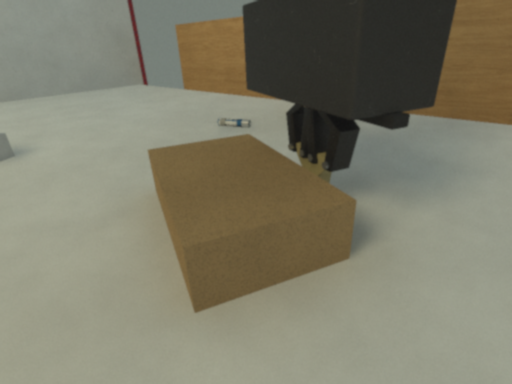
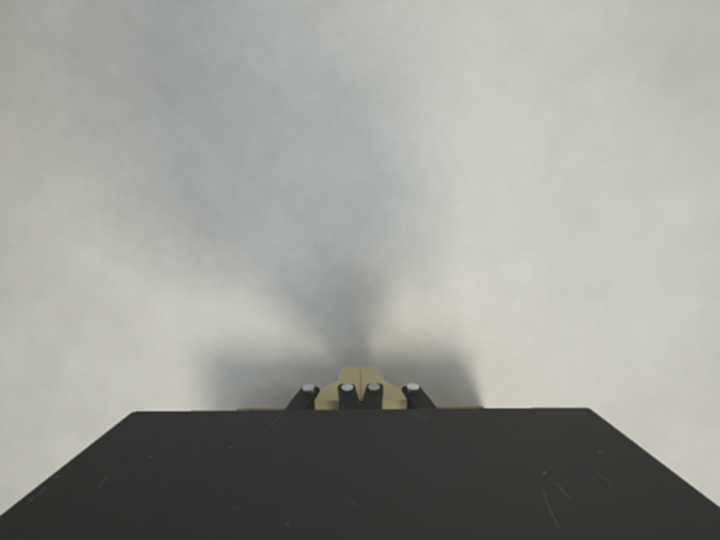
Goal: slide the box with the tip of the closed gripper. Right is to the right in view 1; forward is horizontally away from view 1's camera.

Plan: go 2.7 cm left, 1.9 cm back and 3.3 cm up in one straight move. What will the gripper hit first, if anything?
The box
